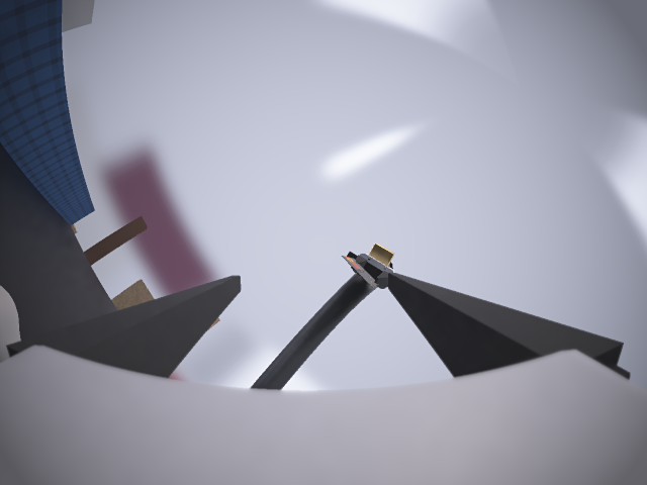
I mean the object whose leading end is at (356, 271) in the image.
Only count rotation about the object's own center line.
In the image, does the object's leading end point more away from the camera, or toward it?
Toward

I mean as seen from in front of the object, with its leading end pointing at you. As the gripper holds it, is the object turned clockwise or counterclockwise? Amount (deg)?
Clockwise, 14°

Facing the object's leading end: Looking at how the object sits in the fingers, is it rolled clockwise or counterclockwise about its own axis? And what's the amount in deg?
Clockwise, 14°

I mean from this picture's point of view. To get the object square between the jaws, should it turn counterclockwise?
Yes
